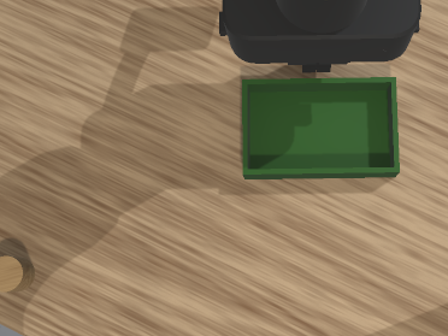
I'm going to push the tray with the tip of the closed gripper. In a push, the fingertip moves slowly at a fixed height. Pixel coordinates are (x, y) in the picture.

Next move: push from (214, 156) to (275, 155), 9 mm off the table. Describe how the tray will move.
It slides, and turns counterclockwise by about 5° (seen from above).
